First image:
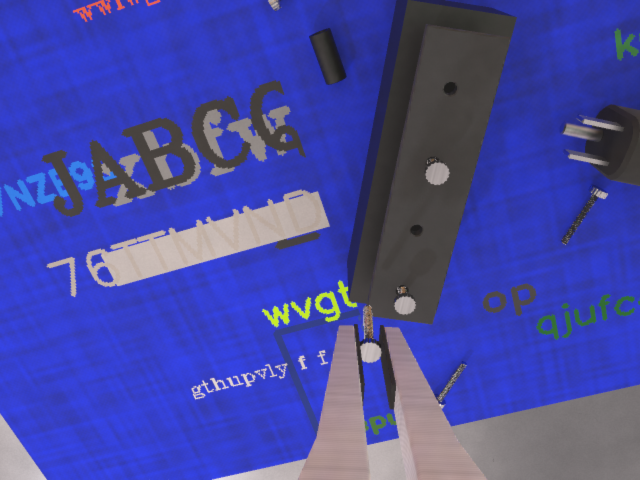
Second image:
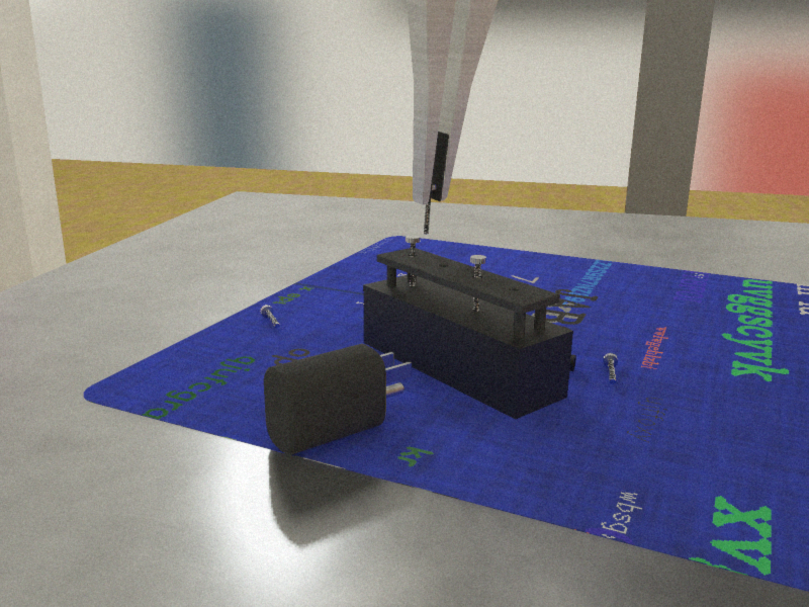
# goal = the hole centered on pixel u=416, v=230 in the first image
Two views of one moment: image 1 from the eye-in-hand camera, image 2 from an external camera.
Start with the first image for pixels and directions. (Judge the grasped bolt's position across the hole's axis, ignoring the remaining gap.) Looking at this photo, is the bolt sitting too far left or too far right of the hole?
It's sitting too far left.
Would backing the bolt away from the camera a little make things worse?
Yes
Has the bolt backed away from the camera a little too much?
Yes
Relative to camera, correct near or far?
Near
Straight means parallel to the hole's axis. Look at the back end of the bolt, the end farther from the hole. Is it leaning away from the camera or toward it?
Toward it
